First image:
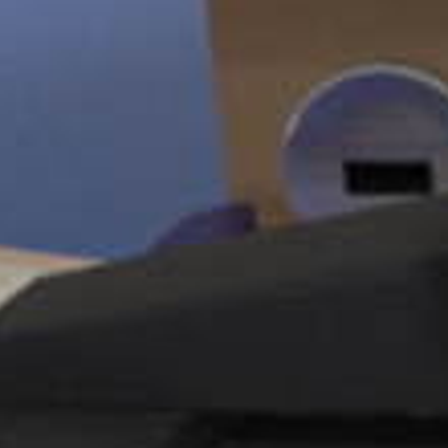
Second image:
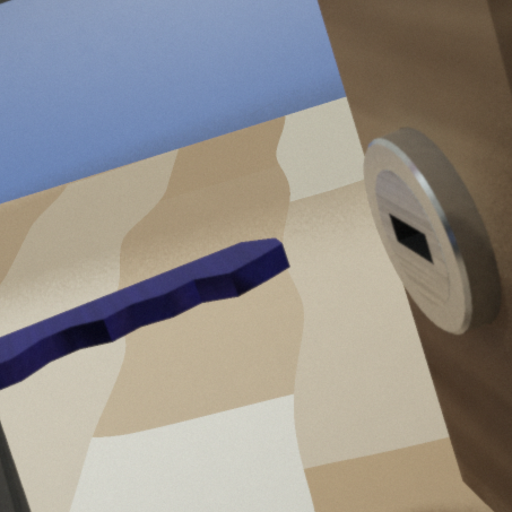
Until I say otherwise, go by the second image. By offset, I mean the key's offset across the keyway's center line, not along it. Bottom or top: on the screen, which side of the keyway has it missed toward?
top
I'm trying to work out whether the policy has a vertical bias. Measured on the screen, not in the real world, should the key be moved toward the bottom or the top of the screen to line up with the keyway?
Bottom
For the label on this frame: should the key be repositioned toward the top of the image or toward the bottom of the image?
Bottom
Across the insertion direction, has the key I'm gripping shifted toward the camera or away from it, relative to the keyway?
It has shifted away from the camera.
